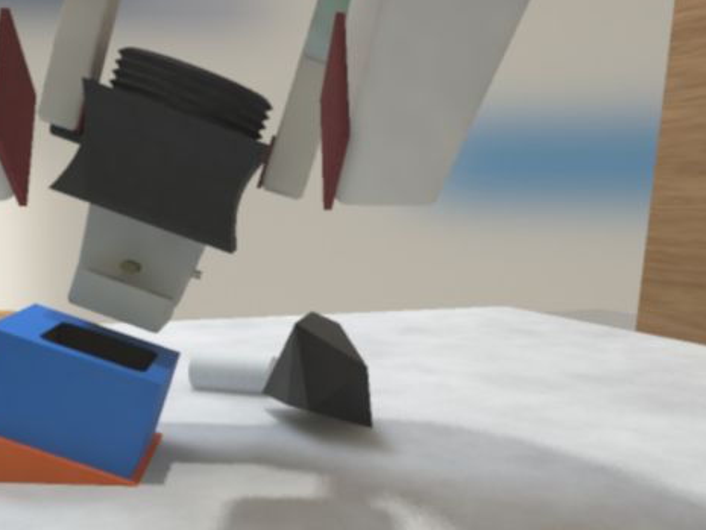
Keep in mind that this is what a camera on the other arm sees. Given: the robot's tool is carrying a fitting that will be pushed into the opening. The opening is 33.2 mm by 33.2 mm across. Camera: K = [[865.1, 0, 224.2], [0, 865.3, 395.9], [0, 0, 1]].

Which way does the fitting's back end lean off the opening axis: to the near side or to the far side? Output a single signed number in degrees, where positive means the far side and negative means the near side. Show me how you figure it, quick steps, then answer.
If it were straight, the fitting would be seen about 79° from end-on
It's seen about 81° from end-on
Its back end leans 81 - 79 = 2° to the far side, so its leading end points to the near side
Final answer: 2
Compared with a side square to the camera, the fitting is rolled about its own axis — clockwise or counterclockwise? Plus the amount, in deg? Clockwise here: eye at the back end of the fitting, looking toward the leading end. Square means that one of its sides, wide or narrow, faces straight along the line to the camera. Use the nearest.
Clockwise, 7 degrees
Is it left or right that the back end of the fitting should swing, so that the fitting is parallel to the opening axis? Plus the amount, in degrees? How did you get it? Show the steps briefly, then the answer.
Leading end at (119, 313)
50 mm back along its center line: (168, 165)
If it were straight, that would be at (164, 164)
The difference has a component of 3.7 px right
At about 3.19 px/mm, that's 3.7 / 3.19 = 1.2 mm
Its back end leans asin(1.2 / 50) = 1° that way, so its leading end points left
Final answer: Left, 1 degree
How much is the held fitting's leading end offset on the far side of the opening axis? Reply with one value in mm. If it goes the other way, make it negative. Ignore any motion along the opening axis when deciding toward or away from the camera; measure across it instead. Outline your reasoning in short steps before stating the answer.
Leading end at (119, 313), opening at (101, 345)
Gap along the axis ≈ 7.4 mm
Pushed straight in, it lands at (113, 334)
Its miss has a component of 14.3 px to the far side
Scale that way ≈ 0.68 px/mm
Offset = 14.3 / 0.68 = 21.0 mm
Final answer: 21.0
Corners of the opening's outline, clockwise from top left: (35, 337), (63, 320), (160, 353), (144, 374)
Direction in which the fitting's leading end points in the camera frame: [-0.33, 0.92, 0.20]
